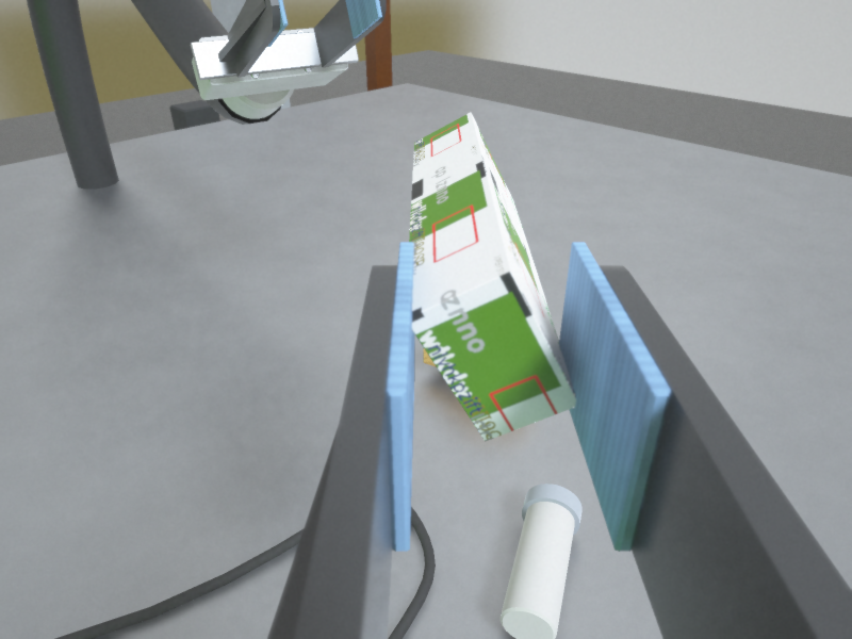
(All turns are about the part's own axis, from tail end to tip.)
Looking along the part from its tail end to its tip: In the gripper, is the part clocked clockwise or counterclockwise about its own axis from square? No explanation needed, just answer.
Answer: counterclockwise
